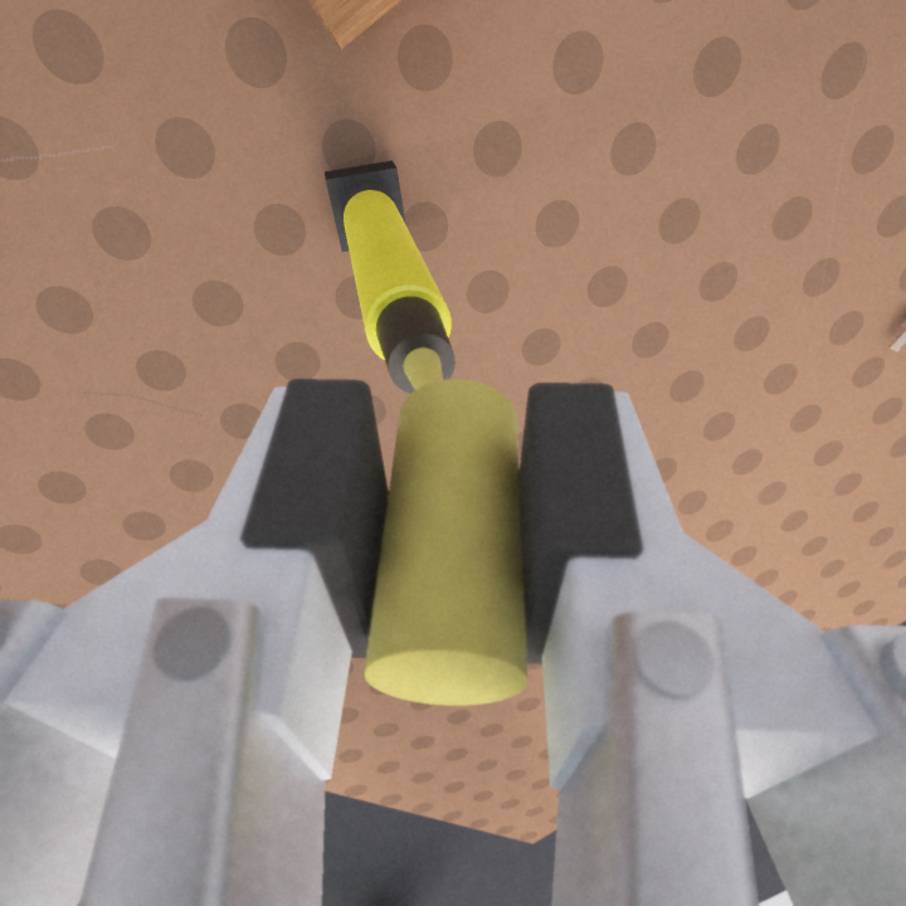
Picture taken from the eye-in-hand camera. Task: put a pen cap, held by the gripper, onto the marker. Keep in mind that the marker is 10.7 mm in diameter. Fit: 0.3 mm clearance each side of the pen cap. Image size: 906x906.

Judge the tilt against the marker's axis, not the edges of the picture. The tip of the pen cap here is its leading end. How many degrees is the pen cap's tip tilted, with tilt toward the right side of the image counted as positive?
17°

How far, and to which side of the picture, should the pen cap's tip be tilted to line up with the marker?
17° to the left

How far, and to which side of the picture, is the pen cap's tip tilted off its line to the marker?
17° to the right

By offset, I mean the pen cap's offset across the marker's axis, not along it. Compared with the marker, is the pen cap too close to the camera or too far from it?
Too close

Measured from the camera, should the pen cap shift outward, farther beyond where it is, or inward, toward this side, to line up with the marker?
Outward

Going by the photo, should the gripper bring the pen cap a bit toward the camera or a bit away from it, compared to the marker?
A bit away from the camera, 2 mm.

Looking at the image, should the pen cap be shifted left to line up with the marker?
Yes

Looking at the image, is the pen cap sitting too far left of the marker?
No

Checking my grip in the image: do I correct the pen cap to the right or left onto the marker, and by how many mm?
Left, 2 mm

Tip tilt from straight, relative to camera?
11° toward the camera.

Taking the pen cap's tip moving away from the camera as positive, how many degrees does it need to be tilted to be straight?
11°
